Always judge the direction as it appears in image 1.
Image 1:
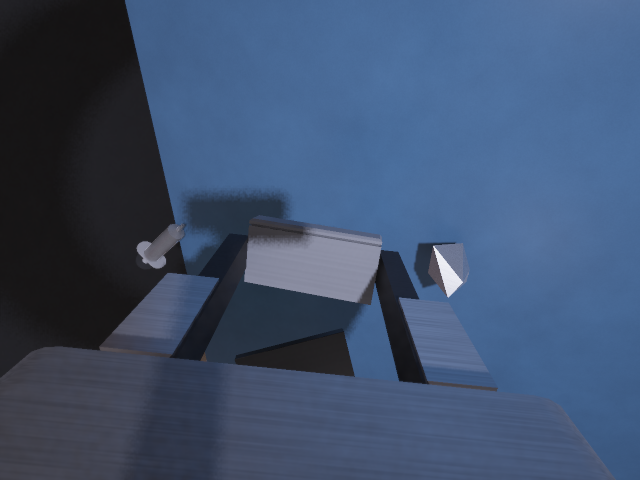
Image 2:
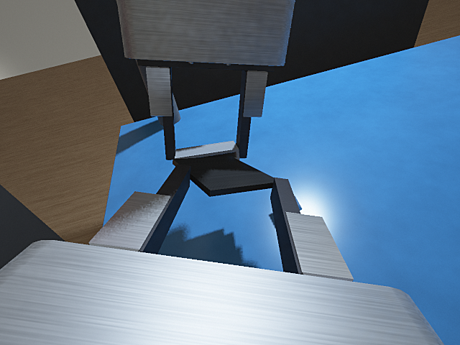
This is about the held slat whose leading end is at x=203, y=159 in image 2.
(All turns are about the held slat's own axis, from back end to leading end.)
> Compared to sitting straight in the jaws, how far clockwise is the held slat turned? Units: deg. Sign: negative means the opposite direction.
2

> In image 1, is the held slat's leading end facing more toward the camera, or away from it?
Toward

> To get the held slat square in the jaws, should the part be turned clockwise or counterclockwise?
Counterclockwise
